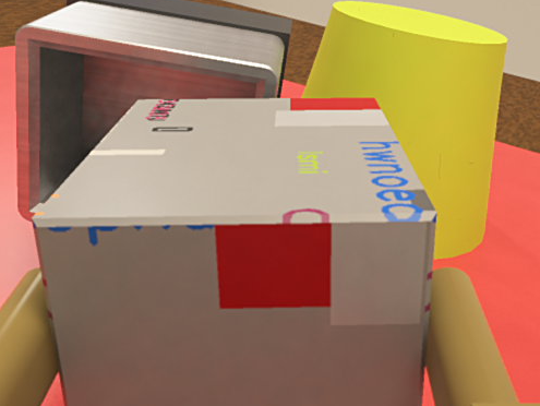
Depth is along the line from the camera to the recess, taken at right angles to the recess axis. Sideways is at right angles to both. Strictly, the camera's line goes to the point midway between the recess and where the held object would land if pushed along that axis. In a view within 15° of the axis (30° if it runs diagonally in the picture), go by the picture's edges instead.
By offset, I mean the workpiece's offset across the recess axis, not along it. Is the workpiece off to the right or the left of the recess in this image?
The right
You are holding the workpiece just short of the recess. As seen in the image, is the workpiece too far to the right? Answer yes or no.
Yes
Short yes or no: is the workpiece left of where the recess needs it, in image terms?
No
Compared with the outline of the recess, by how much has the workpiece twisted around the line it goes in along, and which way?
Anticlockwise, 10°.
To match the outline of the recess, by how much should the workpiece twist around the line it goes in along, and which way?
Clockwise, 10°.
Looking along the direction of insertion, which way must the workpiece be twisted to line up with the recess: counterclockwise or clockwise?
clockwise
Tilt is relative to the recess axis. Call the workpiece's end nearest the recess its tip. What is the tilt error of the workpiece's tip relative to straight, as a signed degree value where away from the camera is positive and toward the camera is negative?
+3°
